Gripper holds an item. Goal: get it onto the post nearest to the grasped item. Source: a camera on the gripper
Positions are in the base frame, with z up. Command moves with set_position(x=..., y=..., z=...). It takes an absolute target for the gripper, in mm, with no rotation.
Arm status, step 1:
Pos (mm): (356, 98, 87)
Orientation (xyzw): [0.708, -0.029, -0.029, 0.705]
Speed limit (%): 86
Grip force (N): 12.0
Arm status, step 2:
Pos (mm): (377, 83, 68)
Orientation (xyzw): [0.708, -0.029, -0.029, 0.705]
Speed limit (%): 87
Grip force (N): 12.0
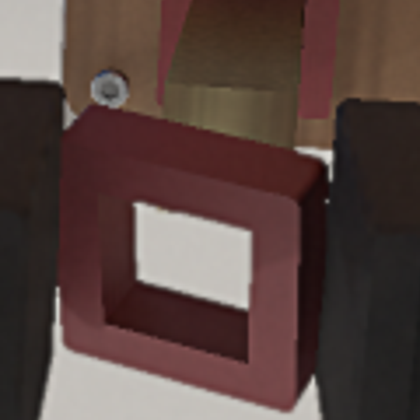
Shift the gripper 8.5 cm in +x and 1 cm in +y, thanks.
set_position(x=462, y=93, z=68)
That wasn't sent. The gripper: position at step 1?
(356, 98, 87)
